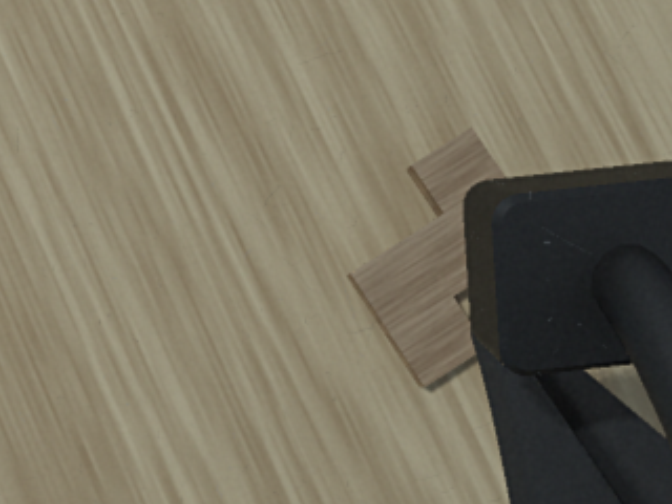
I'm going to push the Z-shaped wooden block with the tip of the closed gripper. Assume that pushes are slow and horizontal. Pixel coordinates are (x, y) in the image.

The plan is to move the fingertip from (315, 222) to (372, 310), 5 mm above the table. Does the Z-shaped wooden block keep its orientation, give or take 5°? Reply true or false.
false
